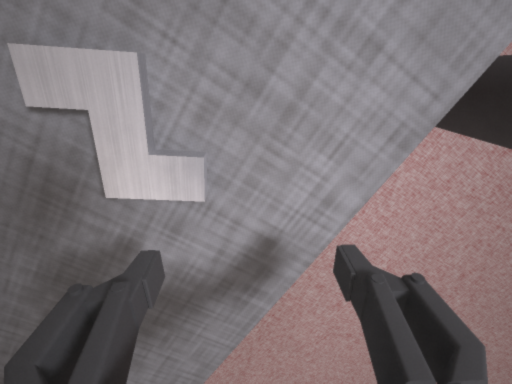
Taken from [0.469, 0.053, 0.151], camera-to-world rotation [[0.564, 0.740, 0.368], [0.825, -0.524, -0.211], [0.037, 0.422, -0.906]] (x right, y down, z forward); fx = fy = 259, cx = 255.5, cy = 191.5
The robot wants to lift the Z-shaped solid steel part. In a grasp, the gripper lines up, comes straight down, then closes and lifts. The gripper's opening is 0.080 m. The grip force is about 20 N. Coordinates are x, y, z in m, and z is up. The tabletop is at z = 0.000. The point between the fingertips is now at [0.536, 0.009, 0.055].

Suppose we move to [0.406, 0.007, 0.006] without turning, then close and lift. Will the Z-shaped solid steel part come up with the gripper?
No
